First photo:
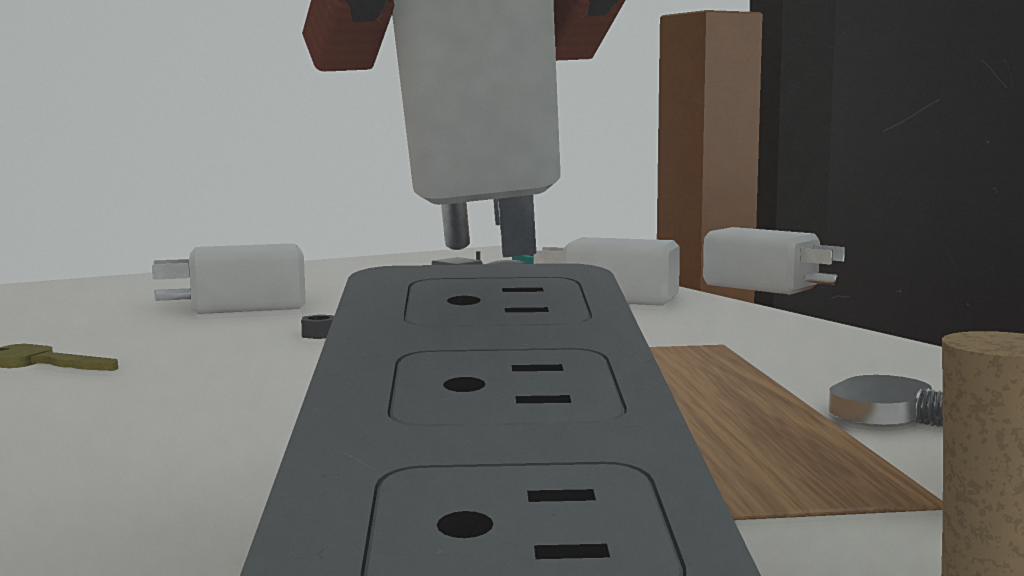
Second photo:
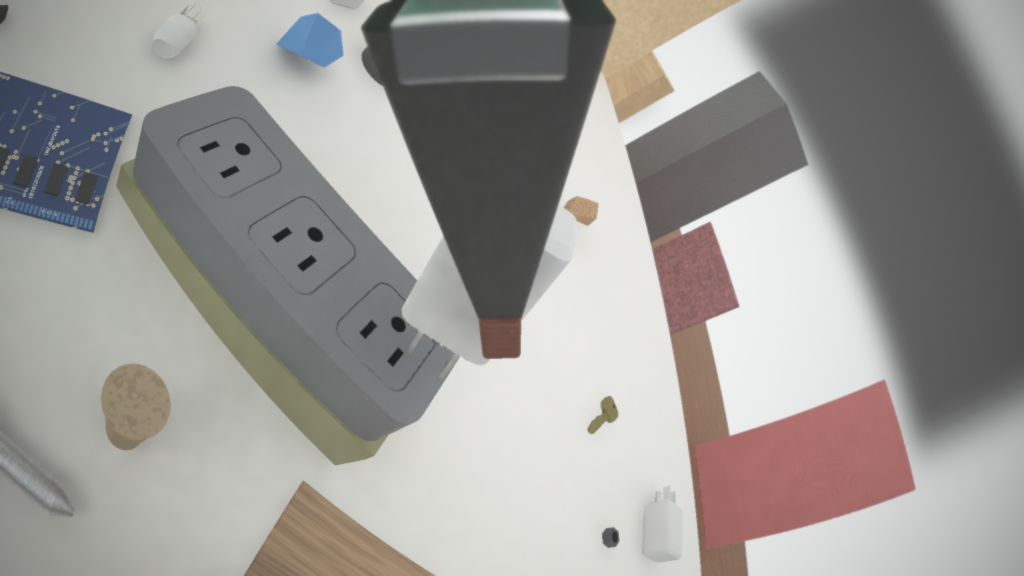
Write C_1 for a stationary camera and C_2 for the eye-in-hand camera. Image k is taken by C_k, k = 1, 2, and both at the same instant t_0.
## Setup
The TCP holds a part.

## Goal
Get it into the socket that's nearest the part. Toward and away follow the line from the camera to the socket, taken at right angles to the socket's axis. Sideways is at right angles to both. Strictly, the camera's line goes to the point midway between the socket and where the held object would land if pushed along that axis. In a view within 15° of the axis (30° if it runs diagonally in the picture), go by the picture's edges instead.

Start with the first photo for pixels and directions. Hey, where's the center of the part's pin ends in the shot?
[488, 241]
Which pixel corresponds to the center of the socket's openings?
[496, 299]
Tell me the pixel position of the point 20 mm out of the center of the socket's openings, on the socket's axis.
[495, 191]
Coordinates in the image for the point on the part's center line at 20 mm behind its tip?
[480, 145]
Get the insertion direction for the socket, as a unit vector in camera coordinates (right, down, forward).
[0.00, 0.96, 0.28]
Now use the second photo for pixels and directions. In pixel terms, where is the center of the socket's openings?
[389, 334]
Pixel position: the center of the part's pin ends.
[431, 352]
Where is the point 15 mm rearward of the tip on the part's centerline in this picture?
[451, 323]
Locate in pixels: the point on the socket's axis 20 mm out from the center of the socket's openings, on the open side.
[423, 307]
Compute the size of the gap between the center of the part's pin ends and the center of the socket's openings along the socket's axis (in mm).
7.5
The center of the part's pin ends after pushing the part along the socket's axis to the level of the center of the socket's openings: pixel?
[419, 360]
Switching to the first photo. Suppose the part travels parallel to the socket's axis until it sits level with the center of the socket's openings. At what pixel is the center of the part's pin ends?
[488, 279]
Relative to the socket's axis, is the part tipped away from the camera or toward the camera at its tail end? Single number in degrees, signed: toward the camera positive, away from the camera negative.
15
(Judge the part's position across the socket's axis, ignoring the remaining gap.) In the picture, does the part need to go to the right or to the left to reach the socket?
It needs to go to the right.
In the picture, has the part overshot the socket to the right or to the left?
It has overshot to the left.
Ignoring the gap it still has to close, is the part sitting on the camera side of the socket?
No
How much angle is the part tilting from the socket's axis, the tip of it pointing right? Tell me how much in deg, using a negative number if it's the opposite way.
4
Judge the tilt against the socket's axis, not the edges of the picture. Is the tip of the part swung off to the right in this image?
Yes.
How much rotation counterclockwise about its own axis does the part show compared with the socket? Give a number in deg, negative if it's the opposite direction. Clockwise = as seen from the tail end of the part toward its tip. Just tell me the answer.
4
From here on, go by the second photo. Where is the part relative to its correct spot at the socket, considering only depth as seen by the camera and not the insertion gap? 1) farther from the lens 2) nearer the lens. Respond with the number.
1
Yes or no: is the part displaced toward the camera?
No
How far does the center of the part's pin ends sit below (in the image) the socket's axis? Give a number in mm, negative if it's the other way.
13.0
